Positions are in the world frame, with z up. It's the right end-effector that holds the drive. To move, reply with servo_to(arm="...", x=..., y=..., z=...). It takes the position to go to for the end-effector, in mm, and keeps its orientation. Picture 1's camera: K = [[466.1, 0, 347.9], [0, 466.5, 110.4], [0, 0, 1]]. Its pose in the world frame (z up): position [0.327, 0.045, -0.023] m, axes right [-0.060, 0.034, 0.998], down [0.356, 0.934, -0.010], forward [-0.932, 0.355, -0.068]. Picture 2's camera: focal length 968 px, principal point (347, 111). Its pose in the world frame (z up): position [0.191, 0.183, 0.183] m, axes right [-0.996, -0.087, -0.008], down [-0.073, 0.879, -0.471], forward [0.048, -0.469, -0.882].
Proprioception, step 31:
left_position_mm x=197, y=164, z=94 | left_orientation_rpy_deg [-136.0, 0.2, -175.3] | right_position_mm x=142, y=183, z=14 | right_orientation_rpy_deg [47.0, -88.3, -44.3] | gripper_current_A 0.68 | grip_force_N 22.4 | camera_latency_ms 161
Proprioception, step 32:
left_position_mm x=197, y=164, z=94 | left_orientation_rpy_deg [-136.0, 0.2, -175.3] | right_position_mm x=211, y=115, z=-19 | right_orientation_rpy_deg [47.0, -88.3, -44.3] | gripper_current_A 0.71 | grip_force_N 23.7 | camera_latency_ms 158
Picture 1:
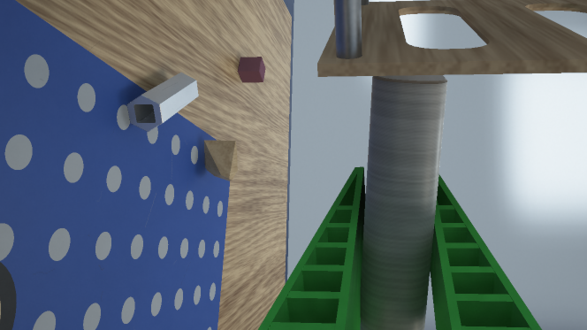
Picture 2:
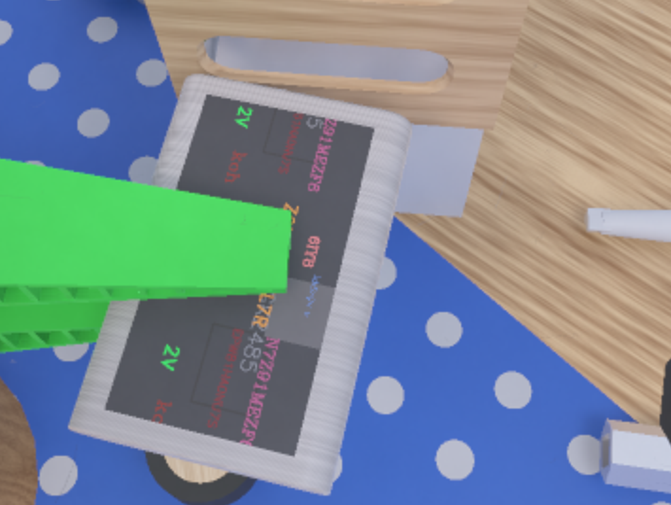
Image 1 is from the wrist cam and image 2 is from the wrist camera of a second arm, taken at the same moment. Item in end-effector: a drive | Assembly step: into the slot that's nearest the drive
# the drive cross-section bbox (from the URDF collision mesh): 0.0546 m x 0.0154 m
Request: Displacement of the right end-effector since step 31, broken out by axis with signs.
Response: x=69, y=-68, z=-33
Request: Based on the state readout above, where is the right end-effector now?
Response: x=211, y=115, z=-19
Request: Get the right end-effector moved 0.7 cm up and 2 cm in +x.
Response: servo_to(arm="right", x=231, y=115, z=-12)
